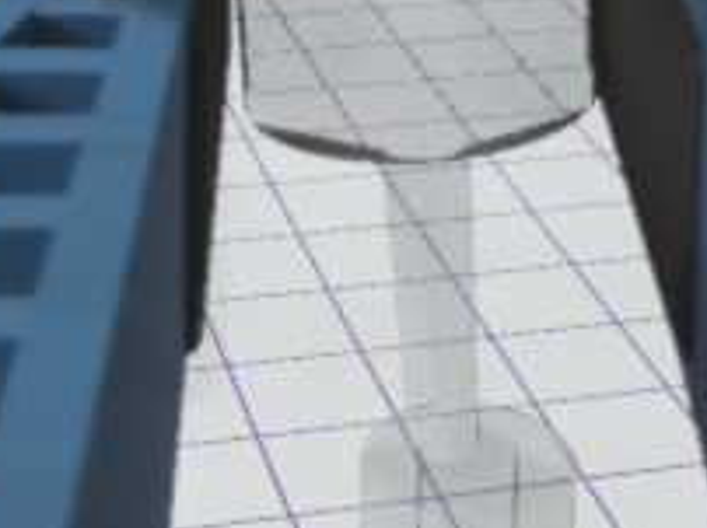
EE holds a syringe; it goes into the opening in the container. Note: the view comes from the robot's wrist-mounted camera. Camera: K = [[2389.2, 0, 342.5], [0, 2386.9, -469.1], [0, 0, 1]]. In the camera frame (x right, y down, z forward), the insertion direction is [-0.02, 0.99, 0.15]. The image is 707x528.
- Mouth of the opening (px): (468, 452)
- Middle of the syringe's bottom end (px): (444, 442)
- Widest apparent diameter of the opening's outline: 99 px
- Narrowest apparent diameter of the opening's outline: 52 px
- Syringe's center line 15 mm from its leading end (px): (428, 195)
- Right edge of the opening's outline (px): (518, 454)
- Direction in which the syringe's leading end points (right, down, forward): [0.07, 0.99, 0.15]
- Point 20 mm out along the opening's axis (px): (477, 119)

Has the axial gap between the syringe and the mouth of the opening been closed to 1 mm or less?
Yes
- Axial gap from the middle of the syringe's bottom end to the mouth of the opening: 0.3 mm

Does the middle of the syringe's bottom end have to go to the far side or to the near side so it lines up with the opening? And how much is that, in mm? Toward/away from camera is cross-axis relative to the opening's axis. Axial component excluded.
Near side, 0.4 mm

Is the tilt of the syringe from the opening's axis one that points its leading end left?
No

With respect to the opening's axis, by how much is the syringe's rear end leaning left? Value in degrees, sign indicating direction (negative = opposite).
5
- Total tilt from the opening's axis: 5 deg
